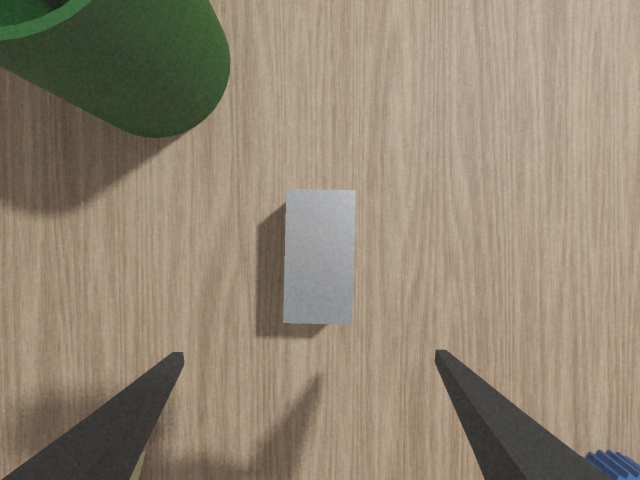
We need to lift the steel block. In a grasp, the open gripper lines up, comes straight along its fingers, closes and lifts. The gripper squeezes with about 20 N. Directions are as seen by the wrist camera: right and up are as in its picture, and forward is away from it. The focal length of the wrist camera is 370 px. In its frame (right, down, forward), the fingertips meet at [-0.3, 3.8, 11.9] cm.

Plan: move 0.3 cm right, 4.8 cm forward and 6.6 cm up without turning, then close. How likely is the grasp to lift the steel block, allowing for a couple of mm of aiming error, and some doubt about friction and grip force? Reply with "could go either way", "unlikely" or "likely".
could go either way

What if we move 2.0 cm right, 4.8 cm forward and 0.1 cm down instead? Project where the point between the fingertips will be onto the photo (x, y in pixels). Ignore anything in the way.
[357, 324]

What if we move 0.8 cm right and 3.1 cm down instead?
[334, 452]

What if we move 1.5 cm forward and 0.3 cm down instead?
[310, 352]

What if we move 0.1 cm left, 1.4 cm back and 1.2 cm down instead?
[305, 415]

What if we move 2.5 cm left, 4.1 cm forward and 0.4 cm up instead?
[255, 317]

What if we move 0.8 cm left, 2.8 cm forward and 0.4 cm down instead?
[290, 344]
